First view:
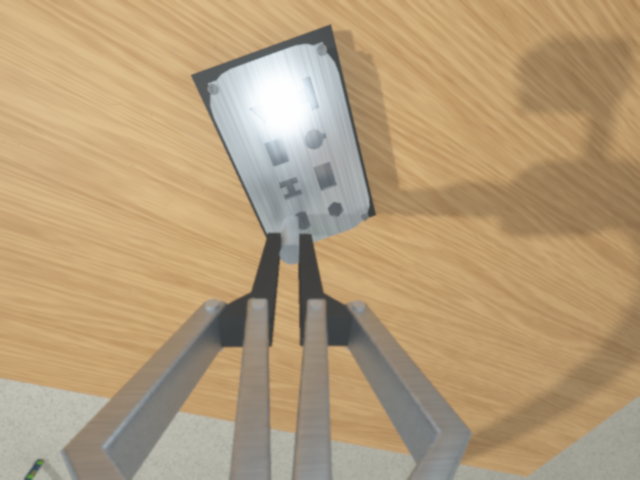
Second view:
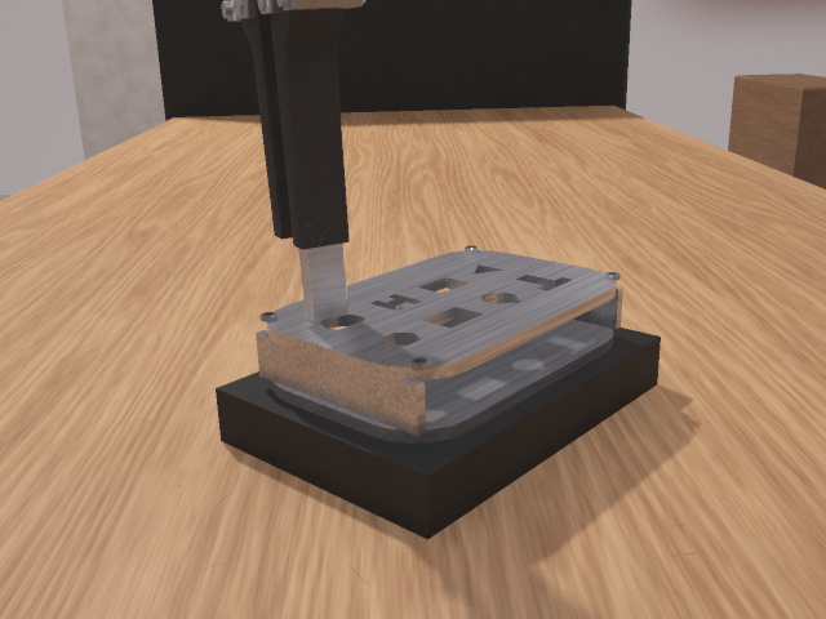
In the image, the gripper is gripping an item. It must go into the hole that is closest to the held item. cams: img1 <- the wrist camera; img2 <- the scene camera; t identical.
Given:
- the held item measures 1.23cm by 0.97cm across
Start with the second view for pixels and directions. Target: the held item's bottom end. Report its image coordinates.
[327, 315]

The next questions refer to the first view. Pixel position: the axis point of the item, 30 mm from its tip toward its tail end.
[291, 247]

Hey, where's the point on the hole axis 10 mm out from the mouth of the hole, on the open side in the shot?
[304, 227]

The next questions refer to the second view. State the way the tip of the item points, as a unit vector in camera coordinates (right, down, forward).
[0.06, 0.95, 0.29]

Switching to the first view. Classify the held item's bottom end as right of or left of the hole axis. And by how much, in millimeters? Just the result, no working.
left, 6.8 mm

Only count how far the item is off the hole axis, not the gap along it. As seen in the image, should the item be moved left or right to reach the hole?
Right

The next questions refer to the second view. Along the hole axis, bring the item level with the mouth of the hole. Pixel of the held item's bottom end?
[327, 316]

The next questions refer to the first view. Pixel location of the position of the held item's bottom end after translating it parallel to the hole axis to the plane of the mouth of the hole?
[292, 223]

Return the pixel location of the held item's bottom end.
[292, 224]

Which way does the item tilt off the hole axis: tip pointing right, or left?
right

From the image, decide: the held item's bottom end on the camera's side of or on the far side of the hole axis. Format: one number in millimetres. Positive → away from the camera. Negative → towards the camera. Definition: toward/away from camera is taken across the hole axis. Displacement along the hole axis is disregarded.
1.2

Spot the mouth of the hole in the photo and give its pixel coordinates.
[302, 220]

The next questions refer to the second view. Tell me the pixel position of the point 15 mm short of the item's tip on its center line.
[322, 264]

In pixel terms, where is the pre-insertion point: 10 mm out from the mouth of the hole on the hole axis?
[341, 287]

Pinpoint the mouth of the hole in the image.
[343, 321]

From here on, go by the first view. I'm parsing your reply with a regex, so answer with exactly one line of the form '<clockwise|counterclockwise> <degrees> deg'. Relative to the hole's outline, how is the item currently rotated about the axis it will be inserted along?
clockwise 22 deg

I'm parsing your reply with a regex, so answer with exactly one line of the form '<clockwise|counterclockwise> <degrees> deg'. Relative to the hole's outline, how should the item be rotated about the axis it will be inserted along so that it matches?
counterclockwise 22 deg

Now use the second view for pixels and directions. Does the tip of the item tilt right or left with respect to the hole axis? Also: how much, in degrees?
right, 2°
